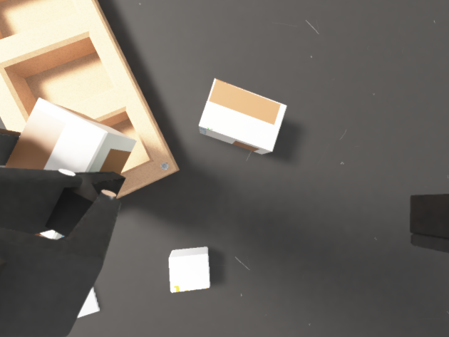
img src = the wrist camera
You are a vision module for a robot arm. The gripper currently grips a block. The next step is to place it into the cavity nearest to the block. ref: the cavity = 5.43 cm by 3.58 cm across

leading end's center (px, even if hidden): (90, 169)

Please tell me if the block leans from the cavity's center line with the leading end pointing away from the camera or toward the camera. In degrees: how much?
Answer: toward, 7 deg
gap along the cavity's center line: 20.3 mm
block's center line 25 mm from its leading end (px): (53, 169)

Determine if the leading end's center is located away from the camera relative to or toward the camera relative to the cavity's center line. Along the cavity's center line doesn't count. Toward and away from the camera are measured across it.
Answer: toward

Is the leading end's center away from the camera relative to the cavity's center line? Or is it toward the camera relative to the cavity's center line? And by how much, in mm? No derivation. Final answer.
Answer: toward, 7.2 mm

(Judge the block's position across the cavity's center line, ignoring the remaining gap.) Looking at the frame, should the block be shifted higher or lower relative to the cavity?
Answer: Higher

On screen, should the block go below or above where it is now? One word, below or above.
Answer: above
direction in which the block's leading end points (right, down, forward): [0.00, 0.00, 1.00]
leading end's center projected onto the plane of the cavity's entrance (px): (107, 169)
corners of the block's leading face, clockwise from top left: (85, 116), (135, 141), (95, 221), (45, 196)
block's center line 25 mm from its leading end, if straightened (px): (61, 168)
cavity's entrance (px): (96, 152)

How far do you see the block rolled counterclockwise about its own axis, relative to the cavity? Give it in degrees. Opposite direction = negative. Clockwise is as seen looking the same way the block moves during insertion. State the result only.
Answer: +38

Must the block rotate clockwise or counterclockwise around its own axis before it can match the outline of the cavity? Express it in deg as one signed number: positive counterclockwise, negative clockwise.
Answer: -38

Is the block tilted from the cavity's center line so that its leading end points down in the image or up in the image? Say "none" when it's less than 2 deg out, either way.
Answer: none
